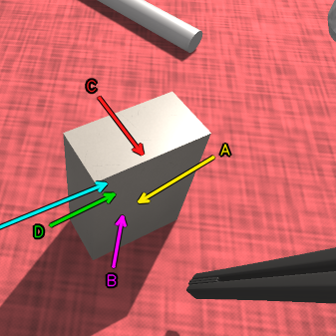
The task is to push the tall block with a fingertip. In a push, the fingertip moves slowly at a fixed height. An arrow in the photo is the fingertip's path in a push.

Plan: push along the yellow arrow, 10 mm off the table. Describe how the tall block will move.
It slides along with almost no turn.
